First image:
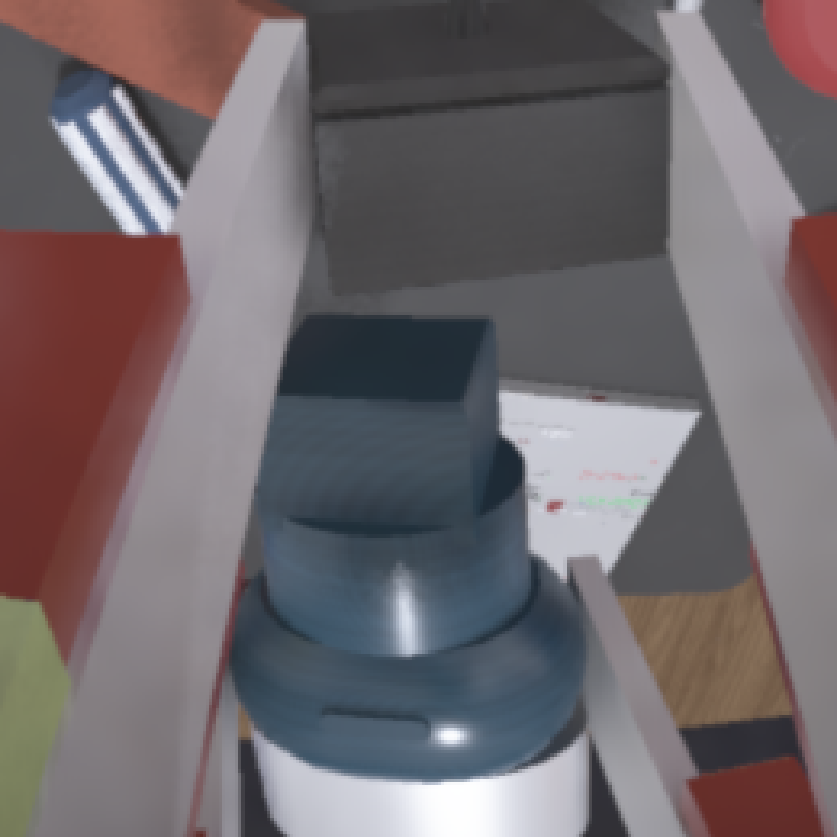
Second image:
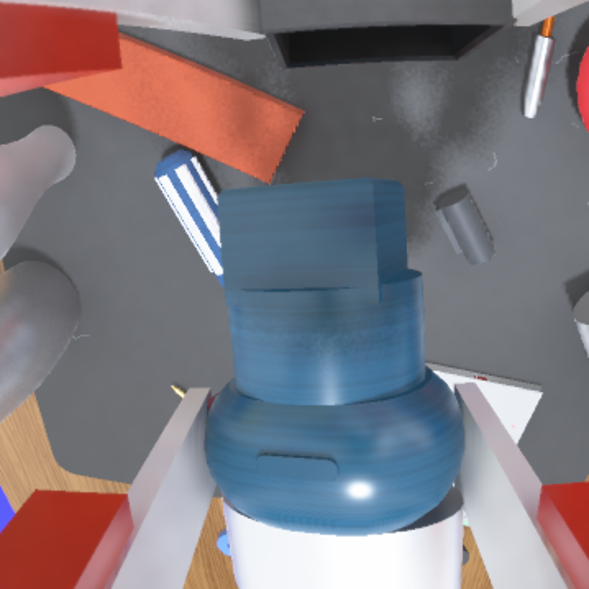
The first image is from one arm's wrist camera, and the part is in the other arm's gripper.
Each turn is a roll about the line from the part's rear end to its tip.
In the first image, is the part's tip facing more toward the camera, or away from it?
Toward
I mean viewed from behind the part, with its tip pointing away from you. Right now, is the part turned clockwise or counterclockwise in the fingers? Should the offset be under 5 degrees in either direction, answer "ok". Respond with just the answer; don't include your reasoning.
Counterclockwise
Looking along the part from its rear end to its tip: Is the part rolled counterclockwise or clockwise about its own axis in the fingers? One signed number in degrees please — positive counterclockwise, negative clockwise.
+17
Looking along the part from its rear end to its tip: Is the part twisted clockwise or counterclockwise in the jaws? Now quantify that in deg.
17 degrees counterclockwise
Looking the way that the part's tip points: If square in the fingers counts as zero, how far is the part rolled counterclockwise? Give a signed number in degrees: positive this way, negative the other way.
+17
